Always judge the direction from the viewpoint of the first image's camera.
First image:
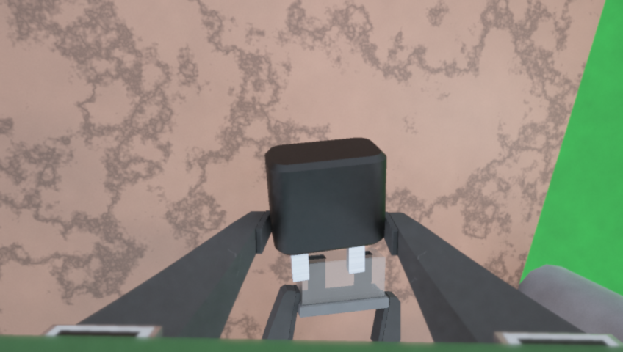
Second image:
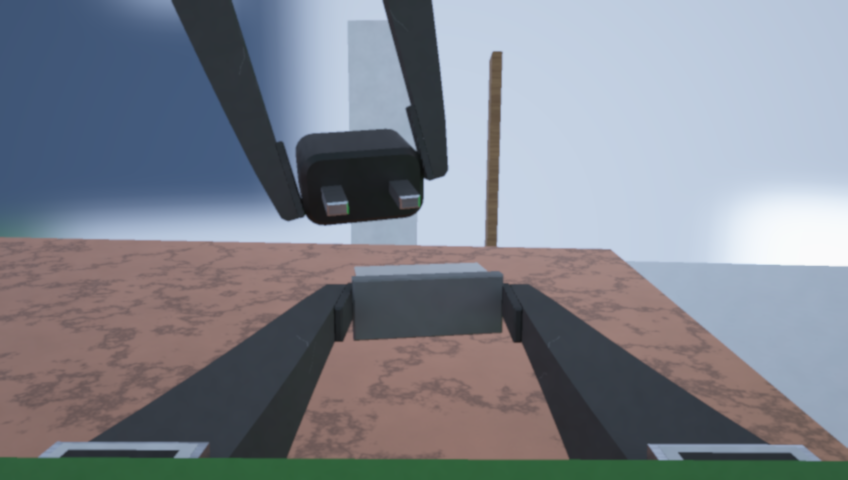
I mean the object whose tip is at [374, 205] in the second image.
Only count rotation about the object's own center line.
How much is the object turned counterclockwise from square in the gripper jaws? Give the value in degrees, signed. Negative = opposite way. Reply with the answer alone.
12
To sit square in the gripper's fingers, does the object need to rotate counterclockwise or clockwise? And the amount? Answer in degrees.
clockwise, 12 degrees
